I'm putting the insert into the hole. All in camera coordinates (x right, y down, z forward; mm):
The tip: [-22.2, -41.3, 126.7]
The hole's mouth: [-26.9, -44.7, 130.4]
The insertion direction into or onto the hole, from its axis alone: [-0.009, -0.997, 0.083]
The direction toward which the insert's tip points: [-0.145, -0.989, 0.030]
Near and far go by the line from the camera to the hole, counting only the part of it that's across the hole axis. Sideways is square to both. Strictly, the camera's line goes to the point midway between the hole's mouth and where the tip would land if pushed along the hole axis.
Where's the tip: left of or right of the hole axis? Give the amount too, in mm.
right, 3.9 mm

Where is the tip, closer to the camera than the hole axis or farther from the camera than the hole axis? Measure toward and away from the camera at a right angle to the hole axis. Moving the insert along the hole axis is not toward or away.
closer

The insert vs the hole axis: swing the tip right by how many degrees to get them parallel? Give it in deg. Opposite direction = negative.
8.3

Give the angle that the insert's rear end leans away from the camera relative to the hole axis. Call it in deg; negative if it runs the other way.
1.5
